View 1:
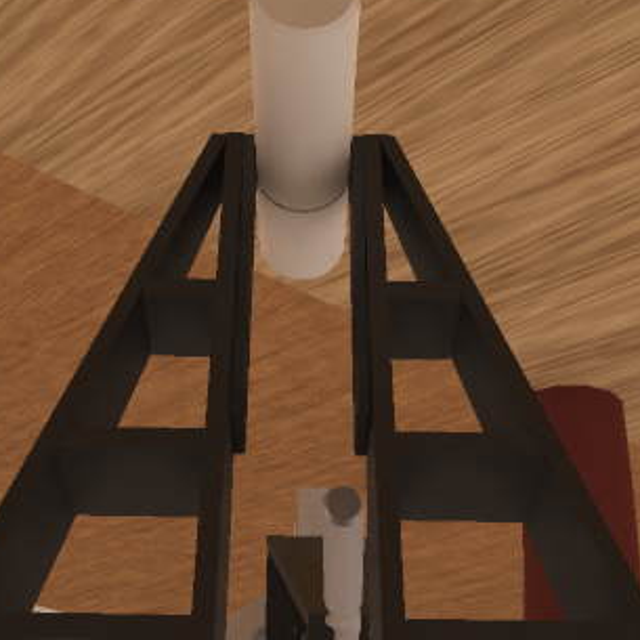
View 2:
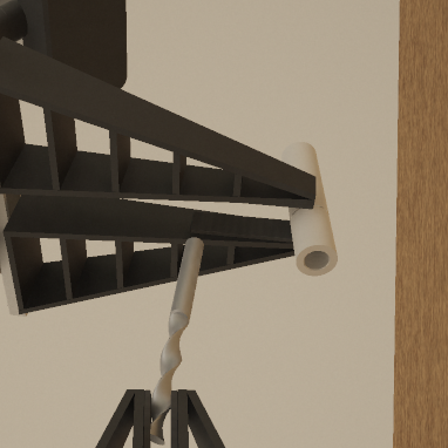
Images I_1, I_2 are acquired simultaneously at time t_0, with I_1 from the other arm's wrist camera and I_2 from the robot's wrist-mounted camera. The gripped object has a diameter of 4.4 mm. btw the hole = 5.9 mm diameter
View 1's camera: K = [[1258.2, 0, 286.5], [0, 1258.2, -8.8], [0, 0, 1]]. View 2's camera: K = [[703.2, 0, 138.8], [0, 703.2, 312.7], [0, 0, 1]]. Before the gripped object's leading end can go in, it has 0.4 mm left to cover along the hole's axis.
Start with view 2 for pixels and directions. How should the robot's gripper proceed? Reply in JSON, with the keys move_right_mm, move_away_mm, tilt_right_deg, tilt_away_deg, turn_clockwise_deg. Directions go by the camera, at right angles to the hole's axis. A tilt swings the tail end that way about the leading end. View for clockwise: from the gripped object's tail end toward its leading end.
{"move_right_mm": 28.5, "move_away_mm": 9.2, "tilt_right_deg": 6, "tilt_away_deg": 3, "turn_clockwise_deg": 0}
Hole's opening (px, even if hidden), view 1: (302, 240)
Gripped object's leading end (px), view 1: (343, 503)
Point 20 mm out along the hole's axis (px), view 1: (301, 313)
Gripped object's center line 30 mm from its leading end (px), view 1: (343, 610)
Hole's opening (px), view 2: (316, 260)
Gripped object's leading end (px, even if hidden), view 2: (194, 243)
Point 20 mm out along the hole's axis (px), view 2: (326, 319)
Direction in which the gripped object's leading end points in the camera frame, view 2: [0.18, -0.67, 0.72]
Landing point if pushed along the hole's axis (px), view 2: (194, 242)
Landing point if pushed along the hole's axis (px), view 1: (343, 502)
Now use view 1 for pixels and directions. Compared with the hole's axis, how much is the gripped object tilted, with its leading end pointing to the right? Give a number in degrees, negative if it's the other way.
-2
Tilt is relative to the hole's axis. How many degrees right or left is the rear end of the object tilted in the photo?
2° right.
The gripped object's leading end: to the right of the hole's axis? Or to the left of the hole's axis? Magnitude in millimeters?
Right, 5.8 mm
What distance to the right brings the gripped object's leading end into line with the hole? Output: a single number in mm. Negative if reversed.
-5.8
